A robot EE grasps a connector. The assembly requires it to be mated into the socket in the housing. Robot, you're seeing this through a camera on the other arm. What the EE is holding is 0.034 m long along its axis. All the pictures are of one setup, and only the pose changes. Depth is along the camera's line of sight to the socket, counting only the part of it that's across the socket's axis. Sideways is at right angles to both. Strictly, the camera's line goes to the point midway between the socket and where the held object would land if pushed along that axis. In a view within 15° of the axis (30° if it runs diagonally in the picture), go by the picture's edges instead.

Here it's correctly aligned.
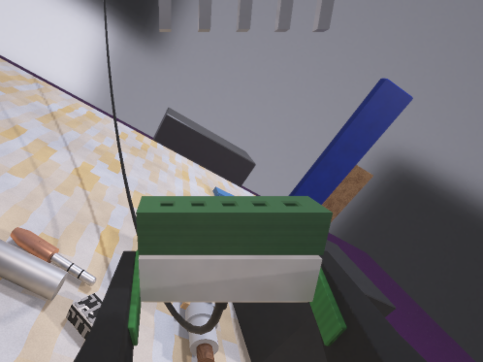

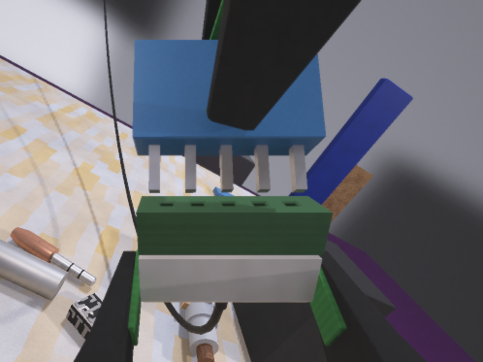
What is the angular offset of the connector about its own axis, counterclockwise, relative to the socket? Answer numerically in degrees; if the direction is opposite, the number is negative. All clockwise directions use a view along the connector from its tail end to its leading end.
0

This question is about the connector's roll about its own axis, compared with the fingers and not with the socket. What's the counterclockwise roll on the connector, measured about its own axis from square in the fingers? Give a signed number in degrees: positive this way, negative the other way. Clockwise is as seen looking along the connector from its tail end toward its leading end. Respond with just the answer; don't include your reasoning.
0

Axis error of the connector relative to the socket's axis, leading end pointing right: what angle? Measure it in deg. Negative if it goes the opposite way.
6

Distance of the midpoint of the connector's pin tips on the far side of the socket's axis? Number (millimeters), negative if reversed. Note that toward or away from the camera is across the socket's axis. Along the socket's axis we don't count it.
-9.3

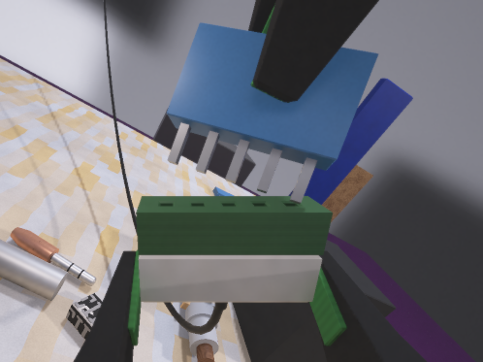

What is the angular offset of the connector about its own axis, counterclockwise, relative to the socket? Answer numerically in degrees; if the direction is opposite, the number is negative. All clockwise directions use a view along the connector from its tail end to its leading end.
-20

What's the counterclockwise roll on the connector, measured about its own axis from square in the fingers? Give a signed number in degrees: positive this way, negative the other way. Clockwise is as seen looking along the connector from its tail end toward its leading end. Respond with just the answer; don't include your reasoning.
-24

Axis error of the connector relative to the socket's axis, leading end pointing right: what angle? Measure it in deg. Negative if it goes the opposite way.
-16

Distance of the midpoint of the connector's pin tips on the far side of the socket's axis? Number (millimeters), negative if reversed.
0.2

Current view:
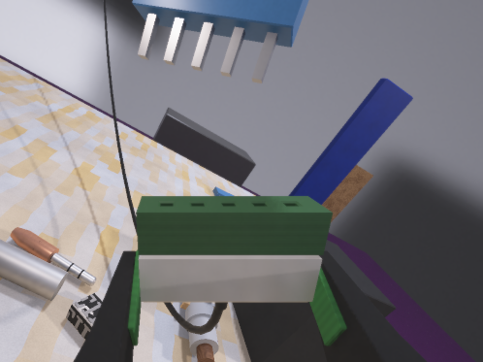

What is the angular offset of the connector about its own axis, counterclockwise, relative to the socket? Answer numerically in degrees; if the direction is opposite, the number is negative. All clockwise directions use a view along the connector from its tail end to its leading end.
-23

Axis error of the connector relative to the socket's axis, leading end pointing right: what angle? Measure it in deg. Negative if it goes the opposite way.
-16

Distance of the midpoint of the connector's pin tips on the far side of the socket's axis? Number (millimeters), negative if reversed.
13.0

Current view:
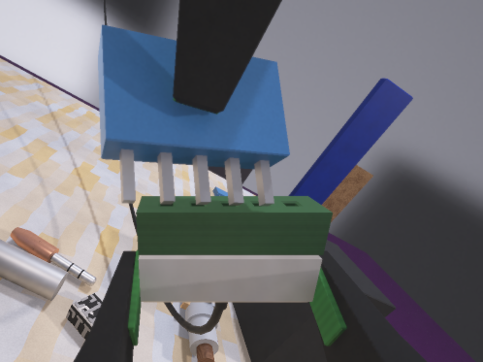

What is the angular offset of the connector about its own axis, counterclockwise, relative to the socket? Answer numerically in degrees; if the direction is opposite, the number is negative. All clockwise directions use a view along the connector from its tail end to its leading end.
20

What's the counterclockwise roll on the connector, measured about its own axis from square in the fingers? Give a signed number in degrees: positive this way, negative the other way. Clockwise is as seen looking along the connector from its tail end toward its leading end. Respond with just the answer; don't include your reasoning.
21

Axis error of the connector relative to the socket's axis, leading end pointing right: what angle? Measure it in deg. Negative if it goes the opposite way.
9

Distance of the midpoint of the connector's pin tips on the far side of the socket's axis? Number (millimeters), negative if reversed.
-13.4

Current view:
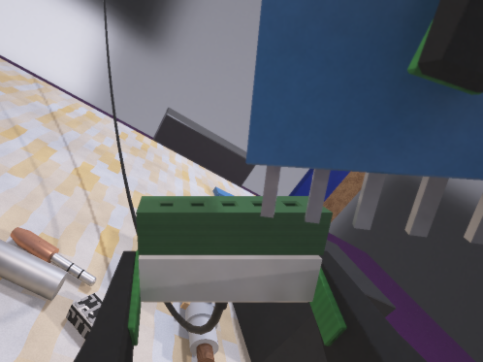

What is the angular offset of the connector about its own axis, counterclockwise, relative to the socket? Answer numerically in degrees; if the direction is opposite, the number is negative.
-22

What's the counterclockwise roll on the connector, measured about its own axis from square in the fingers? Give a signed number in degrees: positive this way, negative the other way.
-23

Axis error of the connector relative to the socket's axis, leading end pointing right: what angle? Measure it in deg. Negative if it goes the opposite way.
0

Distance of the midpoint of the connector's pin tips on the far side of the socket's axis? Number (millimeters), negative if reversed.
-14.9

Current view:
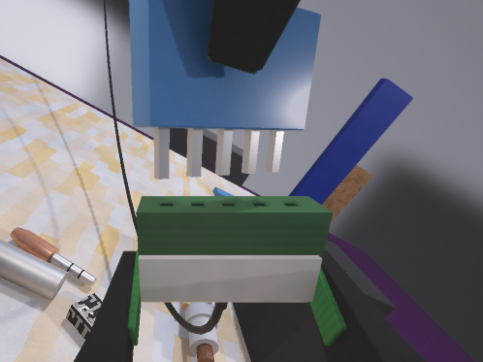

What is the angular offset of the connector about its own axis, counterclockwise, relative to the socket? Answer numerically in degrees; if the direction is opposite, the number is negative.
28

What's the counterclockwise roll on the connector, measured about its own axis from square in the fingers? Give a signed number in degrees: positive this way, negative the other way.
32

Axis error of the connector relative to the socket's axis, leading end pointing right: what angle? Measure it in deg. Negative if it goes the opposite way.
0

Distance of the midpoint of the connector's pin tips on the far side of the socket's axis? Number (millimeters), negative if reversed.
-2.8

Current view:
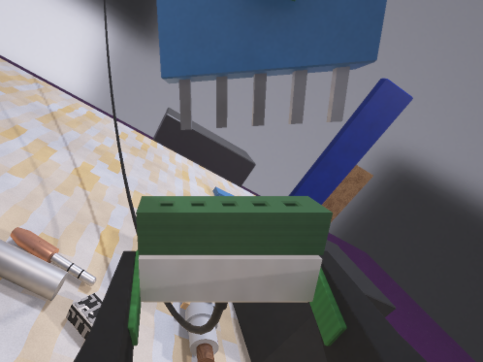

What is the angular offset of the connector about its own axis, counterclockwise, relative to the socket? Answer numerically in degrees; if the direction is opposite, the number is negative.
-8

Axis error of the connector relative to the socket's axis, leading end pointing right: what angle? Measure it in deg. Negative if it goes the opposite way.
4

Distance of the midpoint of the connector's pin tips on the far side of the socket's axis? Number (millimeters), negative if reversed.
-1.0
